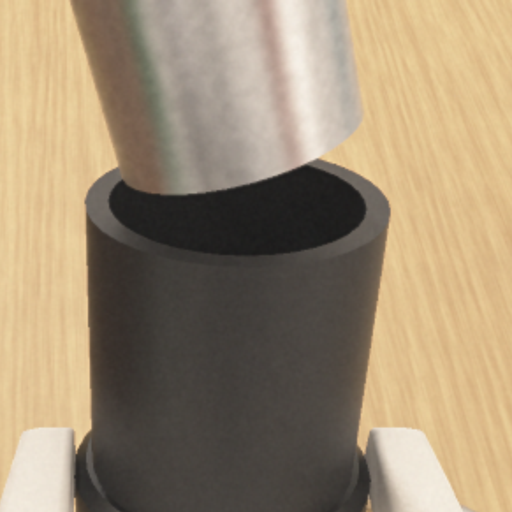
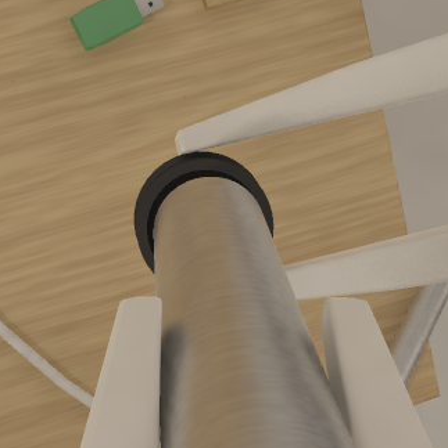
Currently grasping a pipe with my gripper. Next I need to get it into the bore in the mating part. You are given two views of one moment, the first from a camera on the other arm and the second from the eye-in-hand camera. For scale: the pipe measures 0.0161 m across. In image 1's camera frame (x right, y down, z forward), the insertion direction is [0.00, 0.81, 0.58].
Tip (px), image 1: (239, 139)
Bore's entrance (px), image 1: (236, 200)
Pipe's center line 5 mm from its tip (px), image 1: (221, 62)
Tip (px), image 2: (208, 230)
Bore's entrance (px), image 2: (204, 228)
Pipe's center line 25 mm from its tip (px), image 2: (223, 302)
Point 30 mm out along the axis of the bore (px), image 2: (213, 247)
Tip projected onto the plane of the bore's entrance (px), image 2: (207, 228)
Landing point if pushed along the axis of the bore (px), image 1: (235, 202)
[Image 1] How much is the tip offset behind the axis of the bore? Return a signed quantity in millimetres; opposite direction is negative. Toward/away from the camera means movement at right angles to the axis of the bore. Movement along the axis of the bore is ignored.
-0.4
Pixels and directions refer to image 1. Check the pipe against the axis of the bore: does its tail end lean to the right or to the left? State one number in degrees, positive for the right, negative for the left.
-15.7
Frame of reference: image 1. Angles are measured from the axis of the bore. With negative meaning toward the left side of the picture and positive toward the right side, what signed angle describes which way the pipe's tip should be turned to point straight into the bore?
-15.7°
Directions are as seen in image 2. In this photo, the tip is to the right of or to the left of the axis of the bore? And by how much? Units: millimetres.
0.4 mm right
